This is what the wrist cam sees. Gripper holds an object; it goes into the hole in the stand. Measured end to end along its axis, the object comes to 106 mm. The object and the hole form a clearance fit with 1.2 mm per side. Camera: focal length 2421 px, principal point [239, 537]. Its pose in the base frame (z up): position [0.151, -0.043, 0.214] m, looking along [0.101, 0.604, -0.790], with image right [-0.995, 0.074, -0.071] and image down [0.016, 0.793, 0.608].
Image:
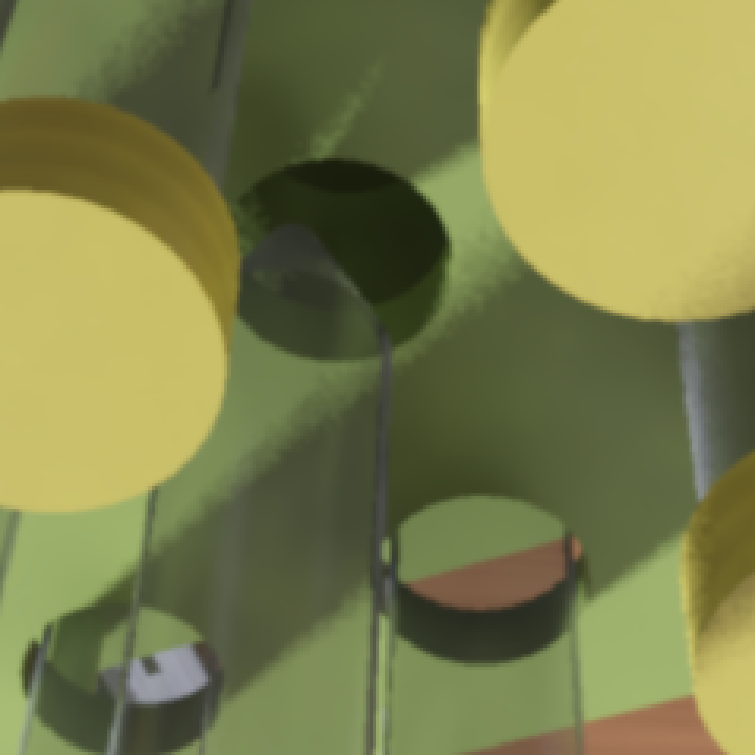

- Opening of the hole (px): [334, 263]
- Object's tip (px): [292, 245]
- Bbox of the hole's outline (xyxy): [216, 158, 453, 362]
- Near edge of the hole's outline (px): [344, 158]
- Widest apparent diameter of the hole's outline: 236 px
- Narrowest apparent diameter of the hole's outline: 203 px
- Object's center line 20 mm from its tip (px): [275, 416]
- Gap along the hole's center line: 1.4 mm
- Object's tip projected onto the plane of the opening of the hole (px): [294, 235]

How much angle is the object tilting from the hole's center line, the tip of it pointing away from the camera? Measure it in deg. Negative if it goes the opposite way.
-4.0

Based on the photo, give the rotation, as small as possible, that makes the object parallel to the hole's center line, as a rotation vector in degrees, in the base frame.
[4, 0, 0]

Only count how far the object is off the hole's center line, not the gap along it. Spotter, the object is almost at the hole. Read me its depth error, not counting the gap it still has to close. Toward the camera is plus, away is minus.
+2.0 mm

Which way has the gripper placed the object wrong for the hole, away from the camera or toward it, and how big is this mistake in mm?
Toward the camera, 2.0 mm.

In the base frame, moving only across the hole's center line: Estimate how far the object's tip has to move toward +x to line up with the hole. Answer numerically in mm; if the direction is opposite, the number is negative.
-2.9

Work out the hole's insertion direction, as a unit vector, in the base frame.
[0.00, 0.00, -1.00]
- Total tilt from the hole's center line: 4.0°
